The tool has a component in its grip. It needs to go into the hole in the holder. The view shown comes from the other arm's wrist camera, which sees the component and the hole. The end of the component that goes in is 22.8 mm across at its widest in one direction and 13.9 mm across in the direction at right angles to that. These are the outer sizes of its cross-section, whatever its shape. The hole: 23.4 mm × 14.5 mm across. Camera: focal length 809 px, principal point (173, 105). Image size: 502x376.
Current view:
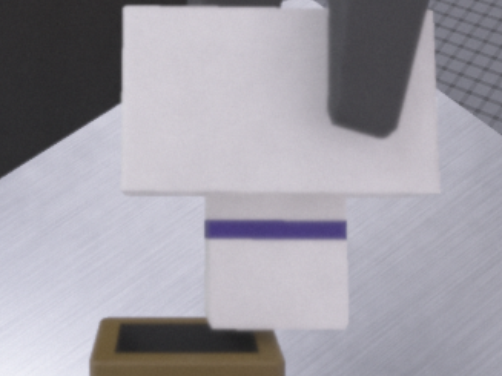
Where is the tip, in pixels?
(273, 324)
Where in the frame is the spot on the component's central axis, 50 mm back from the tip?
(270, 39)
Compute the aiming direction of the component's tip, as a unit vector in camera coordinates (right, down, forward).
[-0.01, 0.99, -0.15]
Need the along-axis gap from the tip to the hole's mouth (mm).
2 mm
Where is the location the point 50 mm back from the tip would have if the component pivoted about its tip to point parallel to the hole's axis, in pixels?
(275, 32)
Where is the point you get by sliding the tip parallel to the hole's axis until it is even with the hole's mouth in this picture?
(273, 334)
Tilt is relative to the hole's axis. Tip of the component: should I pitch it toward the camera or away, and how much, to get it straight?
Away, 12°
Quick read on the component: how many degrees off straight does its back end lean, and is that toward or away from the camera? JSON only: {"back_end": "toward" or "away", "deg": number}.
{"back_end": "away", "deg": 12}
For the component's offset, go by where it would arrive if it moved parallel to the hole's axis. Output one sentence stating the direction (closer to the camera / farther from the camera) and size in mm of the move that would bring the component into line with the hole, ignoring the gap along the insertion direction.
Move it 3 mm closer to the camera.
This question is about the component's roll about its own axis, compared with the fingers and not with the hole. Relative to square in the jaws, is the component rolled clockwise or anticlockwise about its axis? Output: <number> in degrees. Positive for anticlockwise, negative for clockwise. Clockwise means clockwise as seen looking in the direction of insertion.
-31
